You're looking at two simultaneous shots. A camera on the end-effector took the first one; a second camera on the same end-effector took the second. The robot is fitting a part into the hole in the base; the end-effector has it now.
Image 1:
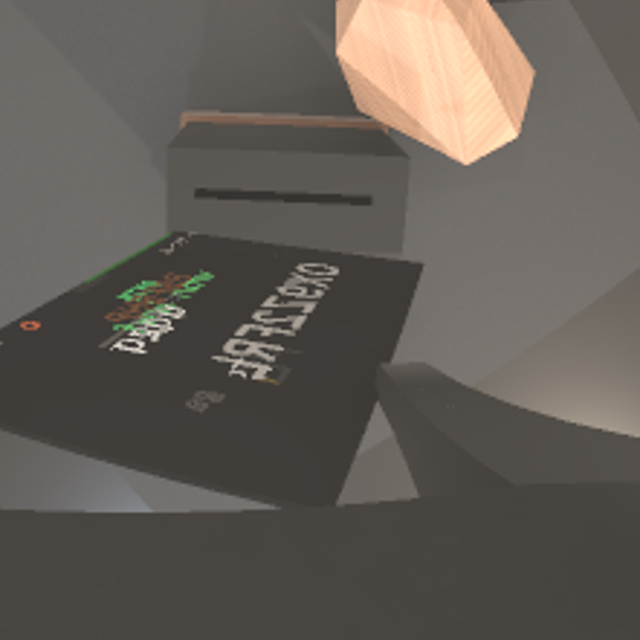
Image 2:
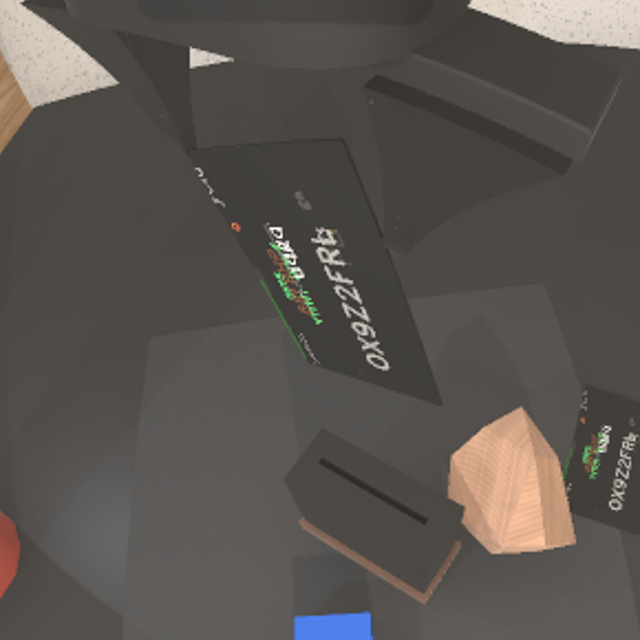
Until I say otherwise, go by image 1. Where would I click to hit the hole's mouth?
(283, 197)
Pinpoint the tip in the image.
(294, 248)
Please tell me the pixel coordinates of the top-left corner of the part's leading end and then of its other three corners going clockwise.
(180, 231), (417, 262), (416, 266), (180, 235)
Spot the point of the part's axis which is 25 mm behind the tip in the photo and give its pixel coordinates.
(257, 284)
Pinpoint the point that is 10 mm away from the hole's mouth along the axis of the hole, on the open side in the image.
(284, 204)
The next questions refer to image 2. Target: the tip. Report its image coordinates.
(370, 382)
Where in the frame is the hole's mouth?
(371, 490)
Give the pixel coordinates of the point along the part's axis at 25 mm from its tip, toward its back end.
(344, 327)
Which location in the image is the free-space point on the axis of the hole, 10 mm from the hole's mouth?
(370, 481)
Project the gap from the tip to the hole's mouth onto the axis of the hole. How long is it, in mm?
Unclear at this size: about 76 to 101 mm. A closer look would settle it.
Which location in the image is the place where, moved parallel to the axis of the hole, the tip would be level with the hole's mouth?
(382, 476)
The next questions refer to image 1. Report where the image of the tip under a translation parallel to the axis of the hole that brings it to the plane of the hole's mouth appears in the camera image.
(286, 171)
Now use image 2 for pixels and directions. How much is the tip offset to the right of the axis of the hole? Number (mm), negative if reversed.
5.6
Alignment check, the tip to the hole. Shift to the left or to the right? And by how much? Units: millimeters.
left, 5.6 mm
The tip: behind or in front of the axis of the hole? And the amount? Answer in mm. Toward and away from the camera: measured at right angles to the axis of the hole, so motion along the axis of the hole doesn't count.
behind, 5.7 mm
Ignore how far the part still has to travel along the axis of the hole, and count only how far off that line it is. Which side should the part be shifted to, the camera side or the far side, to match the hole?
The camera side, 5.7 mm.
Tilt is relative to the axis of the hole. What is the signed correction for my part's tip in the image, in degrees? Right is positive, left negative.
-12°
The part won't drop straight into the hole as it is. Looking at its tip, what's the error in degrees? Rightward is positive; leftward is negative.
+12°
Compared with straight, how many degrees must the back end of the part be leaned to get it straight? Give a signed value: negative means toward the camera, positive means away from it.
-12°
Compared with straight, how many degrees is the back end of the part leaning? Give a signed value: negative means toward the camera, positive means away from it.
+12°
